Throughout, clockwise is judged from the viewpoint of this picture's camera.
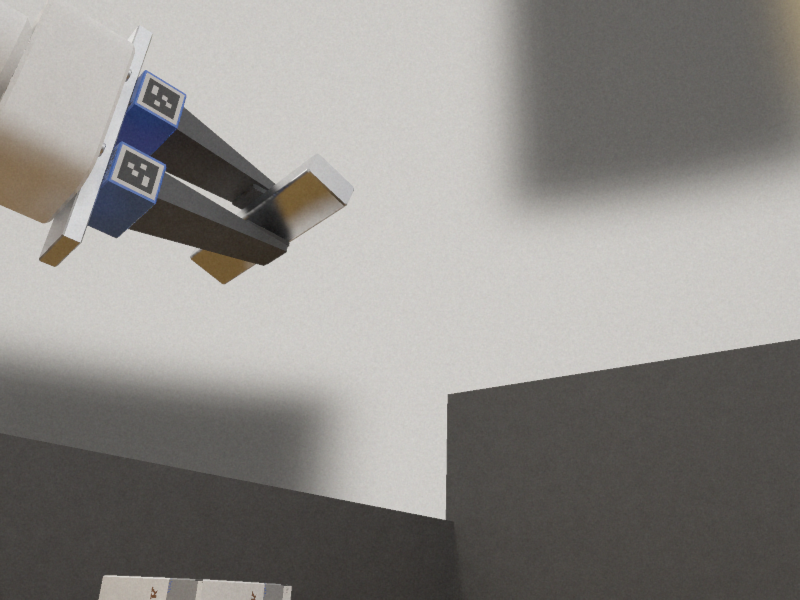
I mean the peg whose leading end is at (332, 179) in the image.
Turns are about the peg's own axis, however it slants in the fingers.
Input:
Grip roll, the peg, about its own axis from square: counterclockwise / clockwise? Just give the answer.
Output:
clockwise
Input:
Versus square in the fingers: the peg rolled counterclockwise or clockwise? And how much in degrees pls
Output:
clockwise, 16 deg
